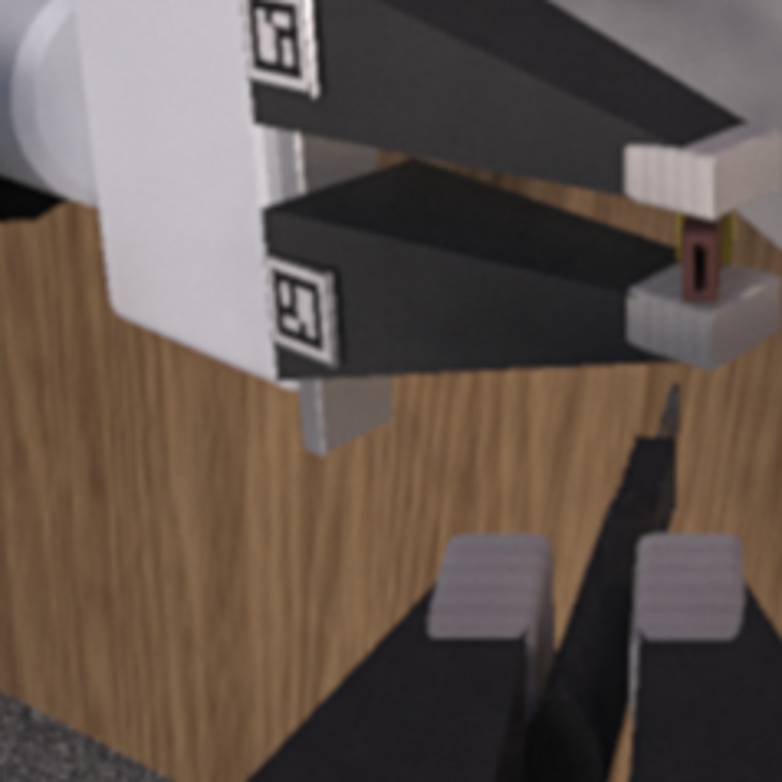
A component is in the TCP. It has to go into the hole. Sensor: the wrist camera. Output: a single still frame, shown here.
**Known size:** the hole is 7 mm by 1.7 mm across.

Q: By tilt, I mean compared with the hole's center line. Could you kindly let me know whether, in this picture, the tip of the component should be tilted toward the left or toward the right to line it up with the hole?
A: The tip should be tilted toward the left.
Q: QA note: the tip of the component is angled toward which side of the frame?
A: Right
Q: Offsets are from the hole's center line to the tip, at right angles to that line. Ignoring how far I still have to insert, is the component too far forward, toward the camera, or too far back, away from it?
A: It's too far back.
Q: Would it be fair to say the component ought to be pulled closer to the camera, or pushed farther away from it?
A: pulled
